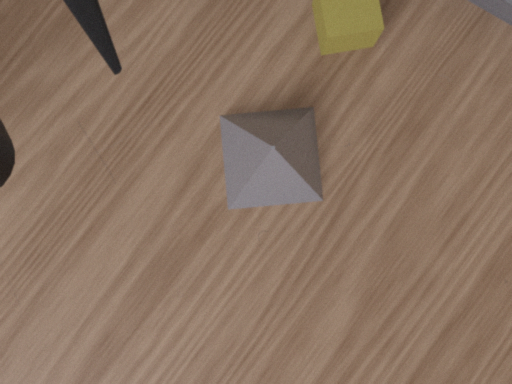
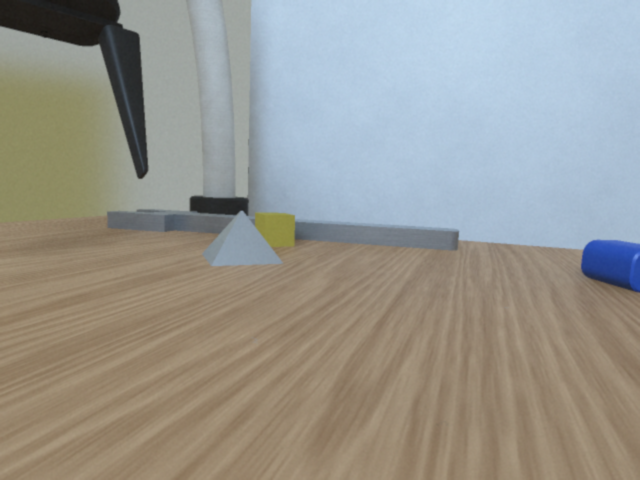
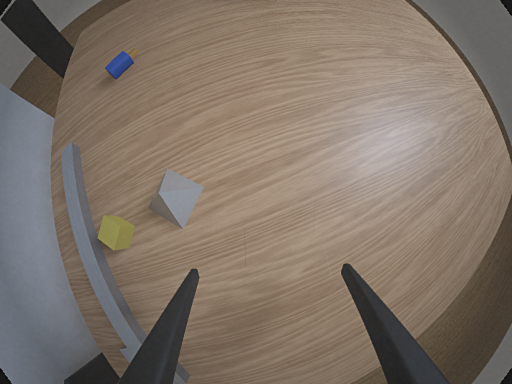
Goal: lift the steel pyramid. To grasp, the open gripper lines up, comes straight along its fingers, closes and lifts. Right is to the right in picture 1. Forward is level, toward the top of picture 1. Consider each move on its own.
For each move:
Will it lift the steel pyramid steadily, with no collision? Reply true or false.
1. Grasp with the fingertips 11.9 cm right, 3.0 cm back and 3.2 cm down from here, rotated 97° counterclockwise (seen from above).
false
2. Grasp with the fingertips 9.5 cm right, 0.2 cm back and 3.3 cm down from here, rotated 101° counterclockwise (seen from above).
false
